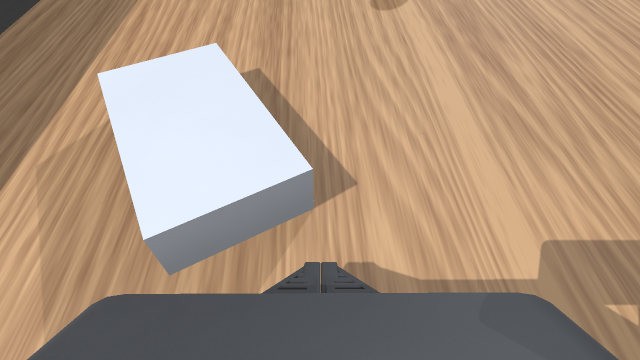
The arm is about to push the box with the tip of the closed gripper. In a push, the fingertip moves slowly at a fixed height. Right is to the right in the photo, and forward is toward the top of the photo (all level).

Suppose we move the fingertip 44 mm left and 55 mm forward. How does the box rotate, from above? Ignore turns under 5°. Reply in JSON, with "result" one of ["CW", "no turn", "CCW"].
{"result": "no turn"}

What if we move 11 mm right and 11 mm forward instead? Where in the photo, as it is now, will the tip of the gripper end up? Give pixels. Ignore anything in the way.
(344, 254)
